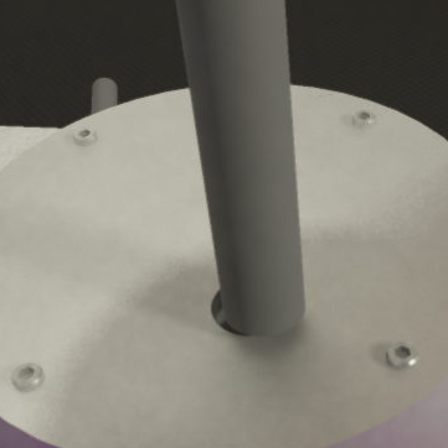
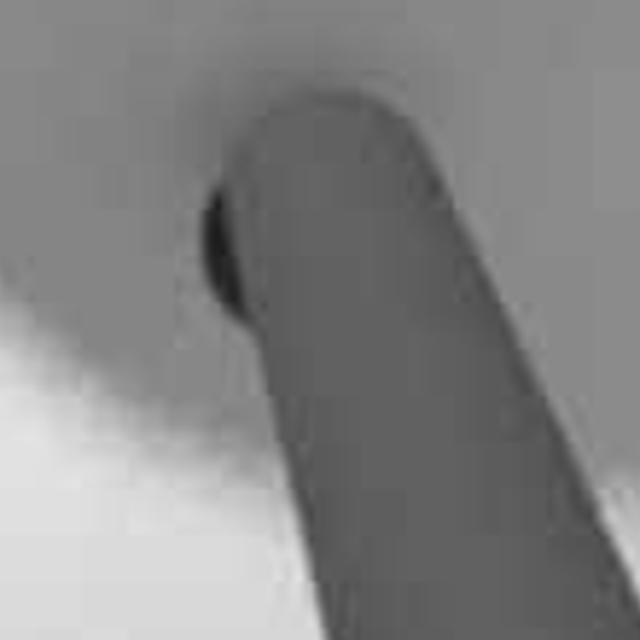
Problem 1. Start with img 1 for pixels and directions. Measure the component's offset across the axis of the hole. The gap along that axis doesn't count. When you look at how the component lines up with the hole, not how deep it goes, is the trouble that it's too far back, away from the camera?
No
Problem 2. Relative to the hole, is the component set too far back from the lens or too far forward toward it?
Too far forward toward the lens, 3.6 mm.
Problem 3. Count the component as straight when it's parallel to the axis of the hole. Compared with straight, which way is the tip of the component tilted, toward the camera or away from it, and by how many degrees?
Toward the camera, 5°
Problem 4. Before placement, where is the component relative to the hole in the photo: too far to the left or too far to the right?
It's too far to the right.
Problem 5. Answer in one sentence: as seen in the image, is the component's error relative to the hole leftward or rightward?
Its error is rightward.
